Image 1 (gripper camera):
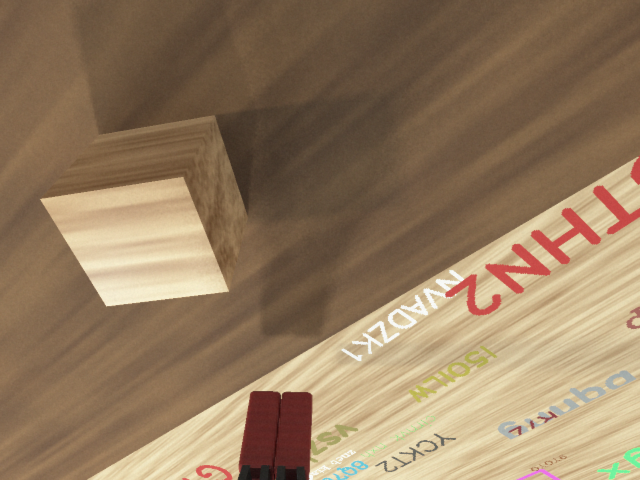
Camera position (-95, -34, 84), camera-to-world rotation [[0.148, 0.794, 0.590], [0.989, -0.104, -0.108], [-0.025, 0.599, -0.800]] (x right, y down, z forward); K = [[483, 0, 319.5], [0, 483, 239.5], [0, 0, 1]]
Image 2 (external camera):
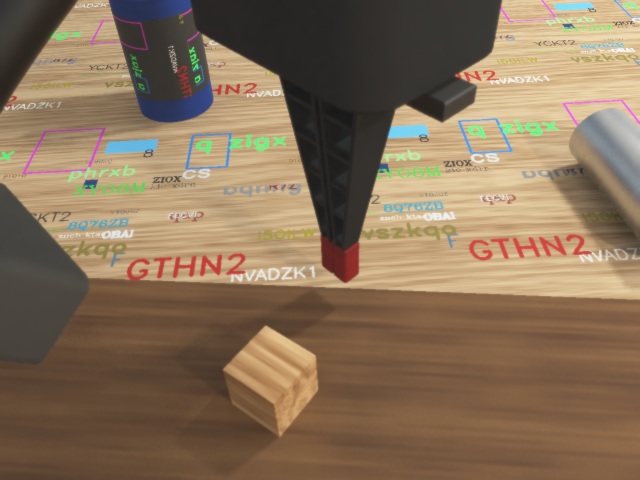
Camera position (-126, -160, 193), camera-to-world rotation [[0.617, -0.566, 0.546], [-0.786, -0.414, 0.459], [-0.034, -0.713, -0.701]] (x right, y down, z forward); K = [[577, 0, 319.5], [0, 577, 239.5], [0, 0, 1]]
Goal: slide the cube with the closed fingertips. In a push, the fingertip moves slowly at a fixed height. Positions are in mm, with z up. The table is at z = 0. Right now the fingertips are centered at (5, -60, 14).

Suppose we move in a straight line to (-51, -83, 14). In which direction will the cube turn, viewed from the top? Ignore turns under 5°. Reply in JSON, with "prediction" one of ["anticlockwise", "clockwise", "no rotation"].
{"prediction": "clockwise"}

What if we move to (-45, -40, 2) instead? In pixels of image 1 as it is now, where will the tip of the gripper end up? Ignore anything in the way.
(336, 194)
